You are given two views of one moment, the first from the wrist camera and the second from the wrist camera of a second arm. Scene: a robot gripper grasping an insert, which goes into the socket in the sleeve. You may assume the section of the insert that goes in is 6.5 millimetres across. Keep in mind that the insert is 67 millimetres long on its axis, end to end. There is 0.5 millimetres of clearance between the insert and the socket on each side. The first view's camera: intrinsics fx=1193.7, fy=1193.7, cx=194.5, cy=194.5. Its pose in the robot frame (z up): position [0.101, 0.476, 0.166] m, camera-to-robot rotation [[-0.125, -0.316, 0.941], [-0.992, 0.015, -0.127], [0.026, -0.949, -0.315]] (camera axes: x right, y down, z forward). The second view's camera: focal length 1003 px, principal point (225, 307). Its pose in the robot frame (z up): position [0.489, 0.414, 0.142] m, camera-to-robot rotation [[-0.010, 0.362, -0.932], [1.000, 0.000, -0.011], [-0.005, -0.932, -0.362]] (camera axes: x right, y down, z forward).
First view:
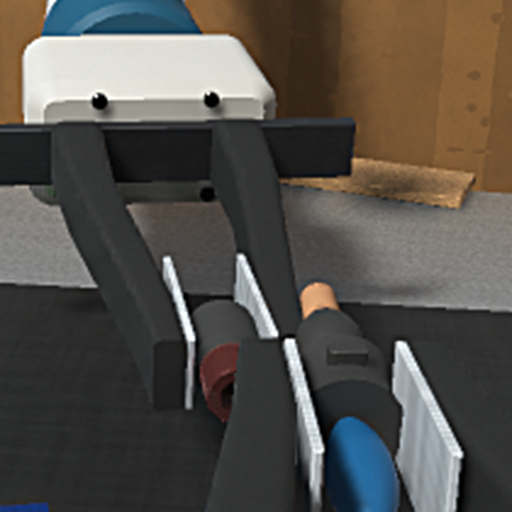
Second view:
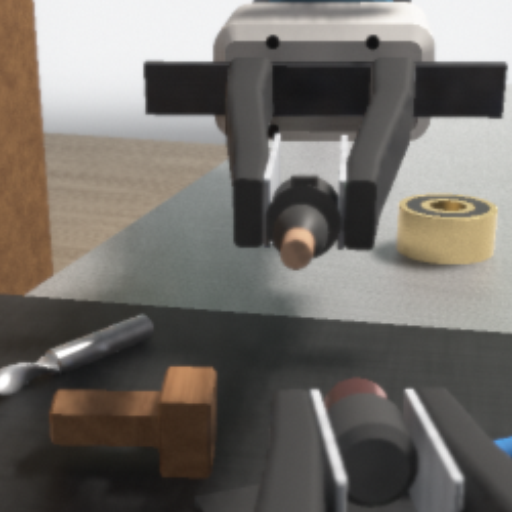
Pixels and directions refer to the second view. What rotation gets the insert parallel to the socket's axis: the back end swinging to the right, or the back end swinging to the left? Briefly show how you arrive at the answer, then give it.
Tip at (295, 254)
50 mm back along its center line: (306, 205)
If it were straight, that would be at (284, 208)
The difference has a component of 22.2 px to the right
At about 4.05 px/mm, that's 22.2 / 4.05 = 5.5 mm
Its back end leans asin(5.5 / 50) = 6° that way, so its tip points to the left
=> Left
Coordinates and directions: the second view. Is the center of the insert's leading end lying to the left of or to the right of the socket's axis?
Left
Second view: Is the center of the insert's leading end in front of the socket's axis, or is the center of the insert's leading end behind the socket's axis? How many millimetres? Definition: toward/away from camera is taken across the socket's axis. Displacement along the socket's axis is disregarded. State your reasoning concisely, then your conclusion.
The second view: tip at (295, 254), socket at (355, 408)
The first view: tip at (317, 297), socket at (238, 396)
Let g be the gap along the axis, d the offset away from the second view's camera, and s the offset to the right in the second view
s ≈ -3.1 mm
In the second view it looks 32.6 mm out along the axis: 0.39 g - 0.92 d - 0.02 s = 32.6
In the first view it looks -13.2 mm out along the axis: 0.56 g + 0.7 d - 0.44 s = -13.2
Solving: g = 11.9 mm, d = -30.3 mm
=> 30.3 mm in front
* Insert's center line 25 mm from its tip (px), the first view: (334, 367)
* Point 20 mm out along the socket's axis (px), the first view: (255, 455)
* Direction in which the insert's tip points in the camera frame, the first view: [-0.01, -0.38, 0.92]
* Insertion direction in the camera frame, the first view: [-0.12, -0.40, 0.91]
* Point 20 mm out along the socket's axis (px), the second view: (344, 373)
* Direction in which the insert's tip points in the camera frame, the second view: [-0.12, 0.30, -0.95]
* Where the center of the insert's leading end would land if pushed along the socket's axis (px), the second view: (299, 269)
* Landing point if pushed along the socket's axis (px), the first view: (304, 269)
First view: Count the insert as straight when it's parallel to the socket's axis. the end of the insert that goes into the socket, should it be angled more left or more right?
left
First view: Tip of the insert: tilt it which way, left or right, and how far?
6° to the left
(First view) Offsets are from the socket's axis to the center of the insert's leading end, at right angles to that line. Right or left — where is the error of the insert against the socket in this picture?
Right
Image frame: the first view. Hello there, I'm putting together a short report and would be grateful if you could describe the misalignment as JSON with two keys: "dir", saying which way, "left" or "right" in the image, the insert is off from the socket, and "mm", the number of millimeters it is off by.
{"dir": "right", "mm": 20.8}
